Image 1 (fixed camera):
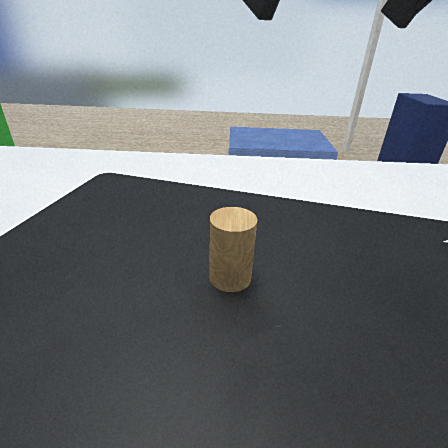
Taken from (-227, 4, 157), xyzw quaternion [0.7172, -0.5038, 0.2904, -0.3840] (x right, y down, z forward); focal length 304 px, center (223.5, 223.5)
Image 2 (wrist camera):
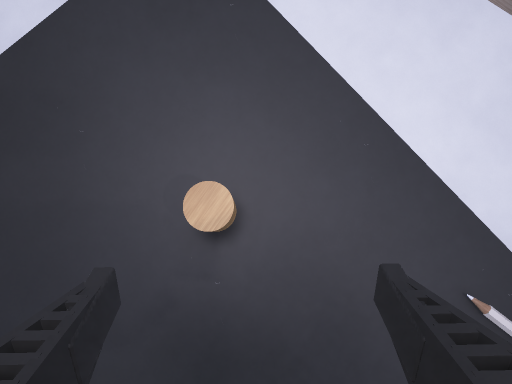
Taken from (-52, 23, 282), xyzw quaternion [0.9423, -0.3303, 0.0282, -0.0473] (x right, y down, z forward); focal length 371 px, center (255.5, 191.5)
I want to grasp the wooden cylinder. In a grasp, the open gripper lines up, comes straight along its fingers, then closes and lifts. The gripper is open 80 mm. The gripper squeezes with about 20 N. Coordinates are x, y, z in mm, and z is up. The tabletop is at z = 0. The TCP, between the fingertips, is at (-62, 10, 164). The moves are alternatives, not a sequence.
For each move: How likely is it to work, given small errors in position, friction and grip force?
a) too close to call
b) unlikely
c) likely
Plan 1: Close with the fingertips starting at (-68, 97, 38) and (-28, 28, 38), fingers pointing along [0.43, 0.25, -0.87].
c
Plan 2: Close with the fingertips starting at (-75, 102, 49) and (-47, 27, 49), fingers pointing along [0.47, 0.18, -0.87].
a
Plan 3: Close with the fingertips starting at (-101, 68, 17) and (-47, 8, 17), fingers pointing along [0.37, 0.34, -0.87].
b
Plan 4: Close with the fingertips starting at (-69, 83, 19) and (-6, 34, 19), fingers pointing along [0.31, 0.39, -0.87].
c
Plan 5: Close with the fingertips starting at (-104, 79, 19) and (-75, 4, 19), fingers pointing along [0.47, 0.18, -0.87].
b
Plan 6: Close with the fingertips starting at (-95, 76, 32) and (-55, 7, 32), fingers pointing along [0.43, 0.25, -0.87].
b
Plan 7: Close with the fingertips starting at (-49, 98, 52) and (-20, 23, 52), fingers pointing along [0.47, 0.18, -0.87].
b
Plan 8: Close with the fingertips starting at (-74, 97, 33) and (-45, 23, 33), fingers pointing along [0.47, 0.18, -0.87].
c
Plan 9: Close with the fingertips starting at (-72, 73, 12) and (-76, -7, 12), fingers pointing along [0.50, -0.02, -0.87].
b
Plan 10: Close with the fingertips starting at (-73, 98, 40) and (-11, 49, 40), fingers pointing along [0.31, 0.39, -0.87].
b
